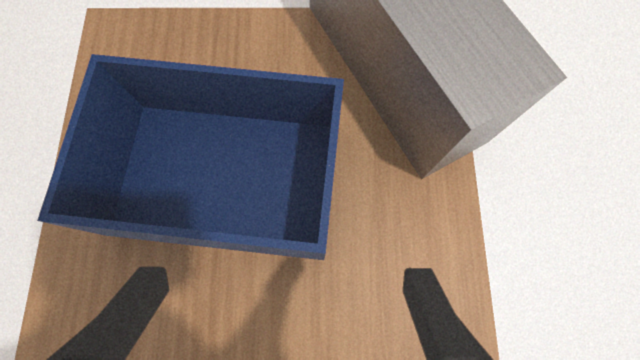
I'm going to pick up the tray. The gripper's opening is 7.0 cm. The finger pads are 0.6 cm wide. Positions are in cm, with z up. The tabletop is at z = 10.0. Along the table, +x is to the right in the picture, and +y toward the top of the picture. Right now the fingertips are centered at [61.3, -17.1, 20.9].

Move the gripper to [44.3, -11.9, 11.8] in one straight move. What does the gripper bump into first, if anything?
The tray

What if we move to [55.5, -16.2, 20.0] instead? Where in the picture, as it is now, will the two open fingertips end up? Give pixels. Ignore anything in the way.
[6, 252] and [219, 253]

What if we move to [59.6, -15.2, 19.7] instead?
[139, 221] and [342, 222]
